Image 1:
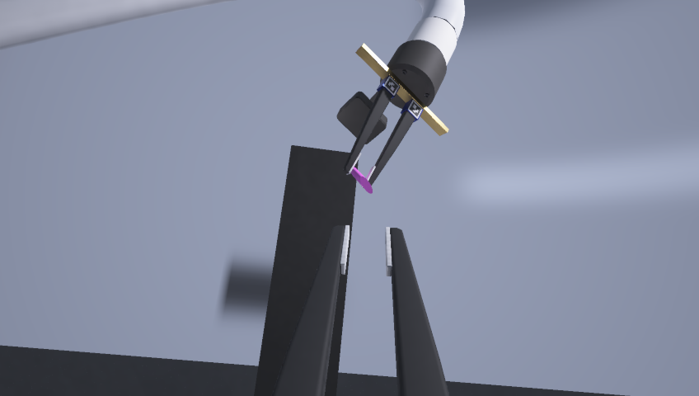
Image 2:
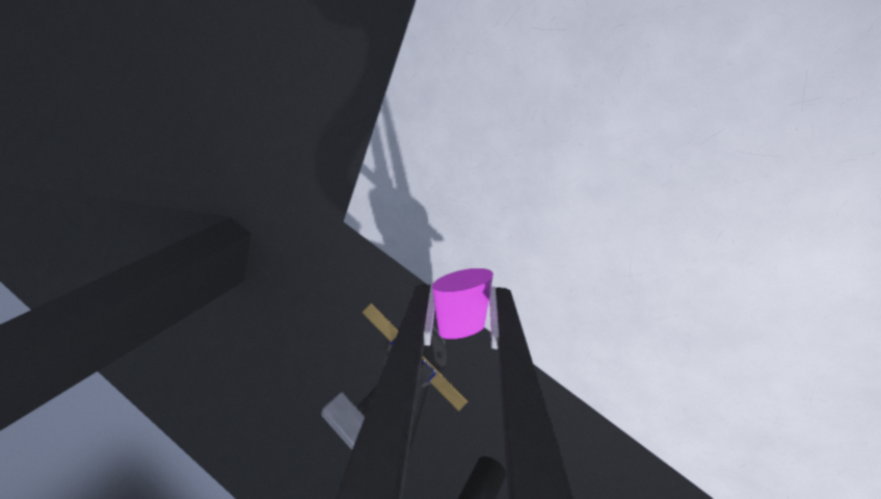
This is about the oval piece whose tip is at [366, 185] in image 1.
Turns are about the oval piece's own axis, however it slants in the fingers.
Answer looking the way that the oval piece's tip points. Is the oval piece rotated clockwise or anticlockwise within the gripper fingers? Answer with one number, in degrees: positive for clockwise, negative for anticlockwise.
-16

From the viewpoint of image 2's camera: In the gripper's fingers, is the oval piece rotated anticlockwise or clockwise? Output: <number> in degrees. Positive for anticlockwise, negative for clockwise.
16

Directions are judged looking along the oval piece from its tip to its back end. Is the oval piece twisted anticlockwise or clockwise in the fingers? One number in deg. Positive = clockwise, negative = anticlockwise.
16

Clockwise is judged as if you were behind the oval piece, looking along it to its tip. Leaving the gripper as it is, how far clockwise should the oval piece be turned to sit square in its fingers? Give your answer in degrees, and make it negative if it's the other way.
16
